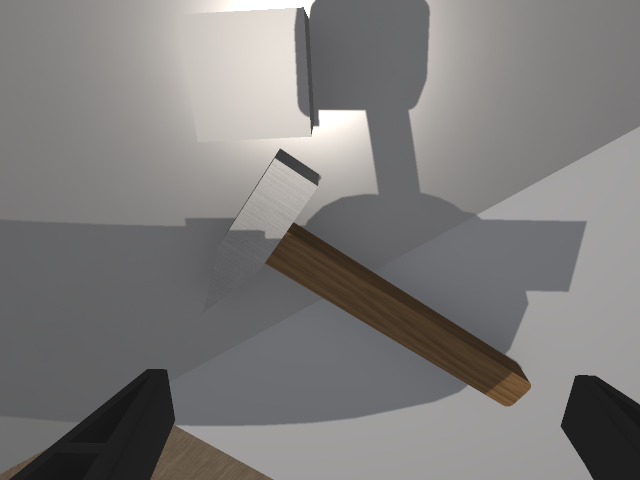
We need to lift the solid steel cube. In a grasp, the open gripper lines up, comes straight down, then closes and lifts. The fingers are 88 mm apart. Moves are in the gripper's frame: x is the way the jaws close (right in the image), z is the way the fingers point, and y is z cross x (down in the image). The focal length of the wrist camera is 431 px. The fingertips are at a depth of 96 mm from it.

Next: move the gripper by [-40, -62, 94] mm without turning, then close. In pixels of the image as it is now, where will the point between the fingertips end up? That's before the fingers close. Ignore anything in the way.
[244, 81]

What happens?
It's held firmly, and lifts cleanly.
